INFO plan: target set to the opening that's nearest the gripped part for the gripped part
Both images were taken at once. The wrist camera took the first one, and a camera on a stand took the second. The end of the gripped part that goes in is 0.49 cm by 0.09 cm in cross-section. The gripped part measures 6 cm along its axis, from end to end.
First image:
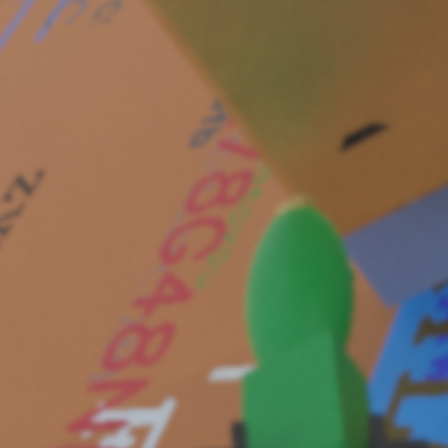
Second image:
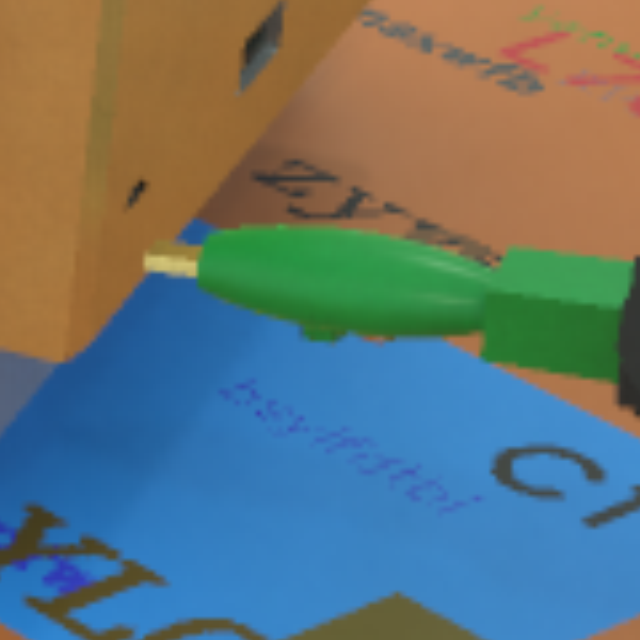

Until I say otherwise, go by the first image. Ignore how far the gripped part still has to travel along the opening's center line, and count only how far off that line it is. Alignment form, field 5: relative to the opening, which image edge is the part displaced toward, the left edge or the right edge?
Left edge
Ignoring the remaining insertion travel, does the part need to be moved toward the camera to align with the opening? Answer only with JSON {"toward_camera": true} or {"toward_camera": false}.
{"toward_camera": true}
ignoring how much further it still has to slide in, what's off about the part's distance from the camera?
it's too far
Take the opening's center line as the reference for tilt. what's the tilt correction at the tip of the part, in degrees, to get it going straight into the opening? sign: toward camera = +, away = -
+4°
